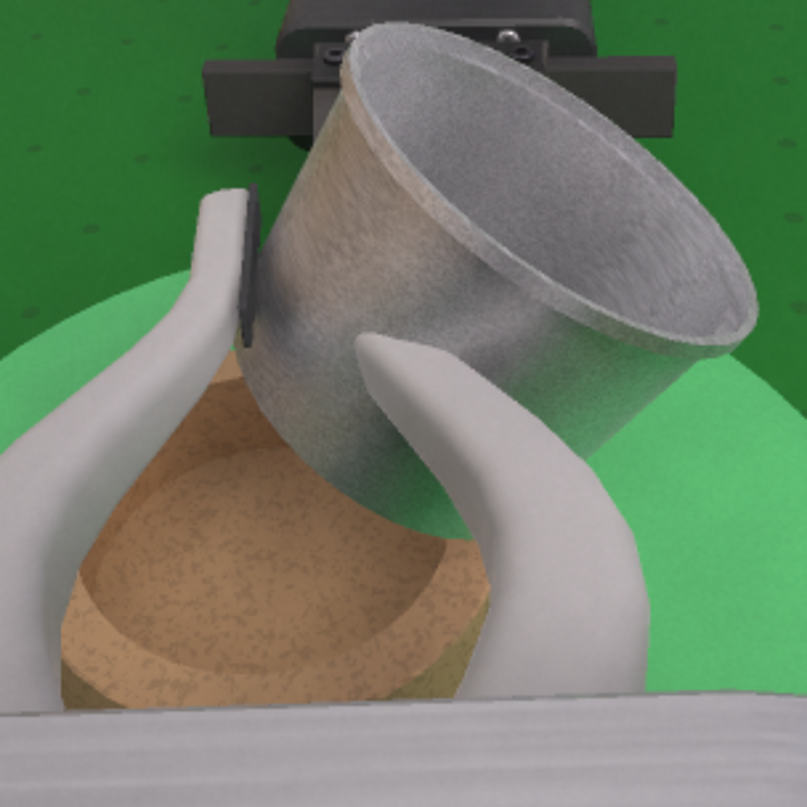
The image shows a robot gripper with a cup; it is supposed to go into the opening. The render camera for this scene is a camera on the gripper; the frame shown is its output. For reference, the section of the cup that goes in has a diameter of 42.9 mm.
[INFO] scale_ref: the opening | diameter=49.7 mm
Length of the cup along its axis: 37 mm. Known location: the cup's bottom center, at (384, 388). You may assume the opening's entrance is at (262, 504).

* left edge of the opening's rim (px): (74, 523)
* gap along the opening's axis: 19.2 mm
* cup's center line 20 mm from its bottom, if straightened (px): (375, 257)
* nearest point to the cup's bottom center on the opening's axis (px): (246, 392)
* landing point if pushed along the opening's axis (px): (392, 501)
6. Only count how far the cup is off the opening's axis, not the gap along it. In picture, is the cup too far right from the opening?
Yes
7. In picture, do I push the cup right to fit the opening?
No
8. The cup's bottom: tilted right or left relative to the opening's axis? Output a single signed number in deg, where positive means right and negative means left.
-34.2
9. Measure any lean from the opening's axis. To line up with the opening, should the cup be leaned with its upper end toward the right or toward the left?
Its upper end should be leaned toward the left.
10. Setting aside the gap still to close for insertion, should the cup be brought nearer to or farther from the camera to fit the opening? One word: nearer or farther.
farther
